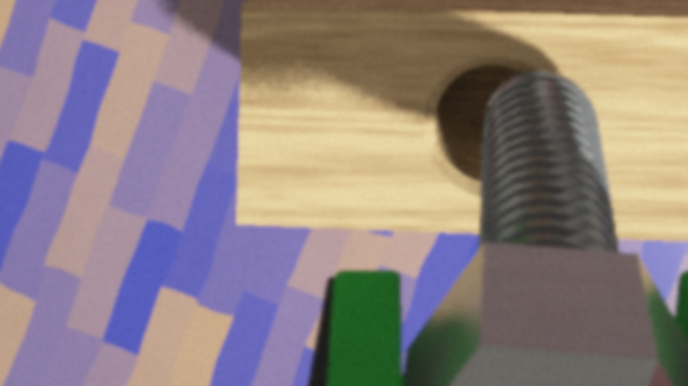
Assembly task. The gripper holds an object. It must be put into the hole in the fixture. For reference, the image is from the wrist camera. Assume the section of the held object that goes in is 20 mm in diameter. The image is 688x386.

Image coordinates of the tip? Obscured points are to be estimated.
(540, 120)
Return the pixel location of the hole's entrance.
(494, 127)
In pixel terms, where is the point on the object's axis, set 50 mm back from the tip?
(551, 313)
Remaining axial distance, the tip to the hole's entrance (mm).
4.4 mm
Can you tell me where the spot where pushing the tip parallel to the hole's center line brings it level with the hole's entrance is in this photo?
(537, 113)
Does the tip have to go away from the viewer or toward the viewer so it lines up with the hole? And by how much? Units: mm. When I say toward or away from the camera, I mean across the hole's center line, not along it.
Away, 0.3 mm
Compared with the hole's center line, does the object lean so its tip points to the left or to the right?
Right
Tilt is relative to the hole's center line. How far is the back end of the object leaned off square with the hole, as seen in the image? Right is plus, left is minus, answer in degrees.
-8°
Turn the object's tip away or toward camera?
away
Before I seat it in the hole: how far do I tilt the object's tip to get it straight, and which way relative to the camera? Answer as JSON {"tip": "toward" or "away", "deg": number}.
{"tip": "away", "deg": 11}
